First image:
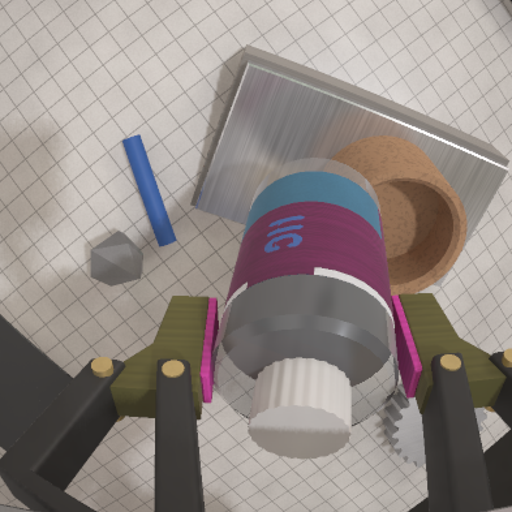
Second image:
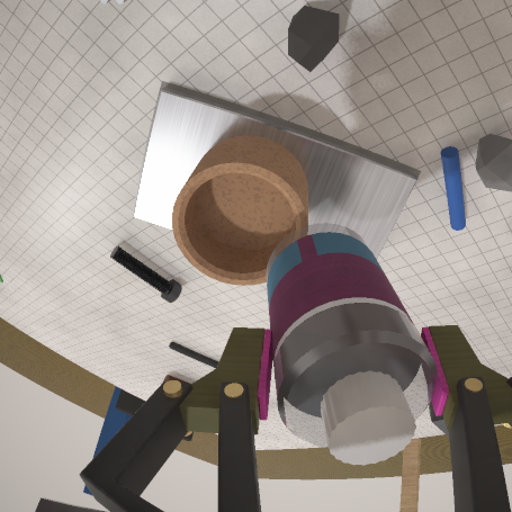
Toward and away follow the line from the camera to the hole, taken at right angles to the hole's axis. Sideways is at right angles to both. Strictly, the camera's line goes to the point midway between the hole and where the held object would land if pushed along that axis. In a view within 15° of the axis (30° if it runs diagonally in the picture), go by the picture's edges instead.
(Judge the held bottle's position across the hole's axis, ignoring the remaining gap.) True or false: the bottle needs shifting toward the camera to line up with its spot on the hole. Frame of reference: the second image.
True
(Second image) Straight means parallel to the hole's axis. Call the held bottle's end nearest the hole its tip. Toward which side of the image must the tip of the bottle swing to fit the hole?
Right
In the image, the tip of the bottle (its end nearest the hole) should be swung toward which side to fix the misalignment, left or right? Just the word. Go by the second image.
right
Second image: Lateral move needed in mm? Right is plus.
-32.6 mm
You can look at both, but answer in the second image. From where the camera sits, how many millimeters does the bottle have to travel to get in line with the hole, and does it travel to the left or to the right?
32.6 mm, to the left
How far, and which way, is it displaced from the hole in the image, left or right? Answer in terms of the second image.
32.6 mm right
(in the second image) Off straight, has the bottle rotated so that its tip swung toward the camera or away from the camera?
Away from the camera
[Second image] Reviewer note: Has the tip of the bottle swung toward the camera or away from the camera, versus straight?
The tip has swung 6° away from the camera.
